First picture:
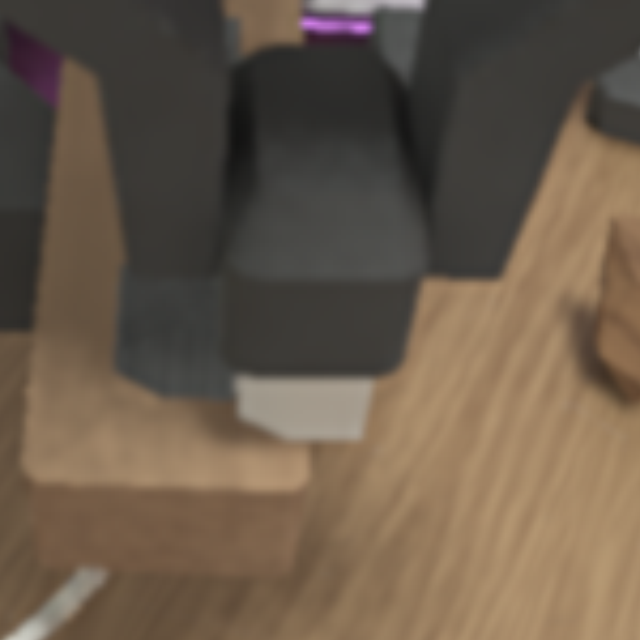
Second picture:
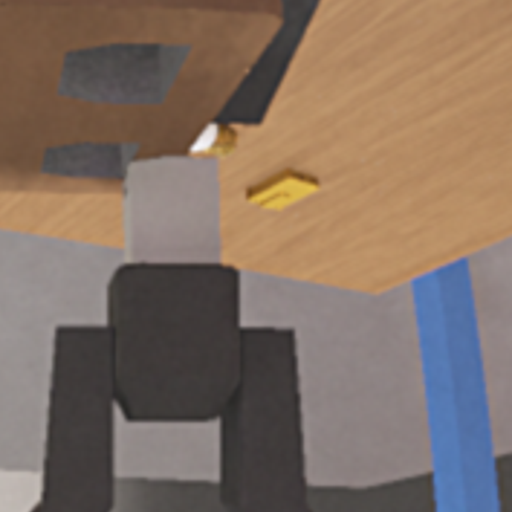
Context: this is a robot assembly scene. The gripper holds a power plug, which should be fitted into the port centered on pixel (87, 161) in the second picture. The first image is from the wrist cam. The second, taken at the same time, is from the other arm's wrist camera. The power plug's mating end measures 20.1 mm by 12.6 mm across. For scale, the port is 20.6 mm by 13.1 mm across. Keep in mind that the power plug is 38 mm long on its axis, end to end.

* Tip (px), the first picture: [295, 361]
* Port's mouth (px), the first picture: [176, 319]
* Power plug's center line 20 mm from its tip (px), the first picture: [309, 244]
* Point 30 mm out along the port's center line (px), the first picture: [179, 130]
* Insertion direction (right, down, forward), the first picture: [0.01, 0.42, 0.91]
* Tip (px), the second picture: [167, 172]
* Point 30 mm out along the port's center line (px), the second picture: [89, 363]
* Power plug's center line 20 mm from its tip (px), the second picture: [169, 301]
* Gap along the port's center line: 0.2 mm
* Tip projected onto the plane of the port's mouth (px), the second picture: [167, 171]
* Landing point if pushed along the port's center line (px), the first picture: [295, 362]
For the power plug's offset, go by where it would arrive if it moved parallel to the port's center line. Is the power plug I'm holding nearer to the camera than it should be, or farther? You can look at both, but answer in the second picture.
It's farther than it should be.
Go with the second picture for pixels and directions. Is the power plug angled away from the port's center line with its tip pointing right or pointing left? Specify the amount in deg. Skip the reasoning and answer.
0°
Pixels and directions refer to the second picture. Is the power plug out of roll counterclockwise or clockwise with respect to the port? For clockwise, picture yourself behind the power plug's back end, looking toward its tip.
Counterclockwise
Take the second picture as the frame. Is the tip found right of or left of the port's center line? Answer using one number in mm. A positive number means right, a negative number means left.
12.0
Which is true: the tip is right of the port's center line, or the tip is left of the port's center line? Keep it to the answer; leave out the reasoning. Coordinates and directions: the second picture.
Right
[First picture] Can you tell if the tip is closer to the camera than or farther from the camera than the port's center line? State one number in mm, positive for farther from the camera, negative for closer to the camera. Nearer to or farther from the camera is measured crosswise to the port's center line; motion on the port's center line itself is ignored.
-4.4
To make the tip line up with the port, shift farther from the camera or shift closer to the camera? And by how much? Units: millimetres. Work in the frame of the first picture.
4.4 mm farther
